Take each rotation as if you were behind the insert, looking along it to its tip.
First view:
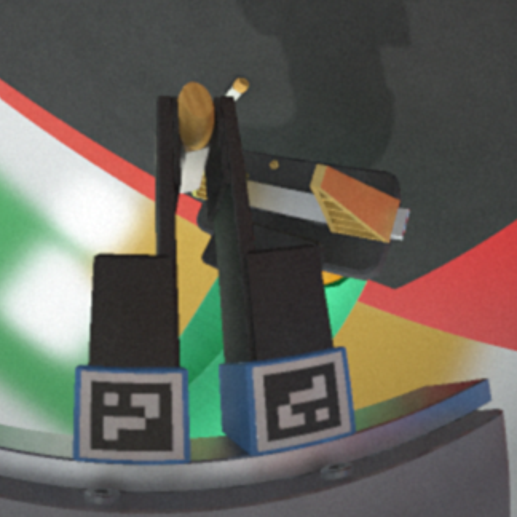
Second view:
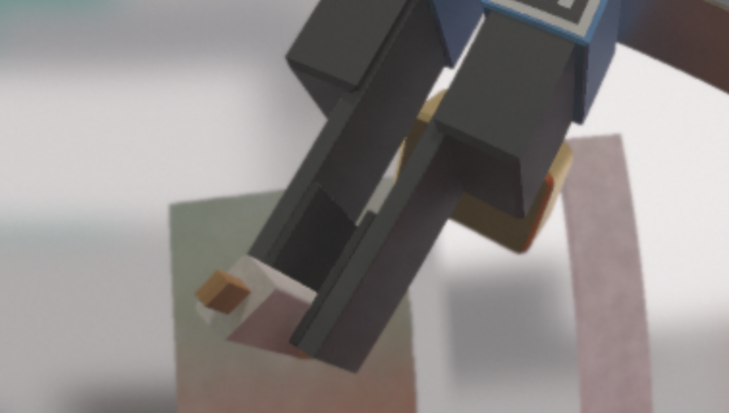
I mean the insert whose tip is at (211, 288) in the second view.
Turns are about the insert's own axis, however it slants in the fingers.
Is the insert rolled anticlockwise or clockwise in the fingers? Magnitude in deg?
anticlockwise, 15°

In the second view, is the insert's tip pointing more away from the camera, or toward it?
toward

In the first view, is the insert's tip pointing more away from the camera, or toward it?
away
